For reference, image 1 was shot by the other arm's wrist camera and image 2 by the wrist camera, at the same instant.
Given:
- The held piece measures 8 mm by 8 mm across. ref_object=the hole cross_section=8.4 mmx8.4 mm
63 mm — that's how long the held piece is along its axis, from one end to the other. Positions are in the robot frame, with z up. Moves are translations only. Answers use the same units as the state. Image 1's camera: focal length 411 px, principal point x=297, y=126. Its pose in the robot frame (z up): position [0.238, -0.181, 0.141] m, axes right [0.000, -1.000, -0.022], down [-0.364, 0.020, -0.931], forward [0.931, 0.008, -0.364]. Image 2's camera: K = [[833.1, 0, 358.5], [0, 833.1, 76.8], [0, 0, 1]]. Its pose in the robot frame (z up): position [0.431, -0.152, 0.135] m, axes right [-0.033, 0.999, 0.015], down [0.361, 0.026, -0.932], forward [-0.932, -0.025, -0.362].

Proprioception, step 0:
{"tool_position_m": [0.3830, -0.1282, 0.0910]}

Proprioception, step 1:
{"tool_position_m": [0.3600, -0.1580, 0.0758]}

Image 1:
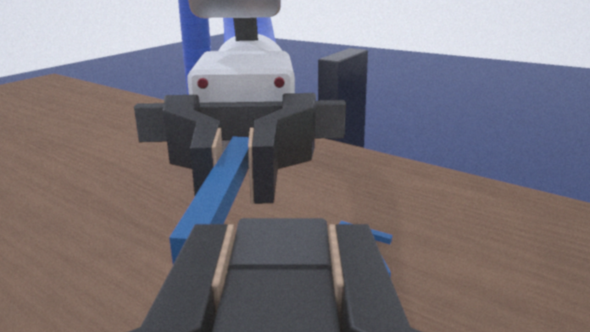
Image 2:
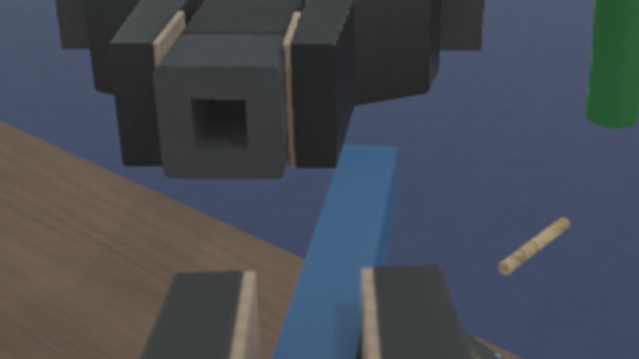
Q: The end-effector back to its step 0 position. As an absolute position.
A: [0.3830, -0.1282, 0.0910]
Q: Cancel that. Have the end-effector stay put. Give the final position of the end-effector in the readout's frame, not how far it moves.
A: [0.3600, -0.1580, 0.0758]
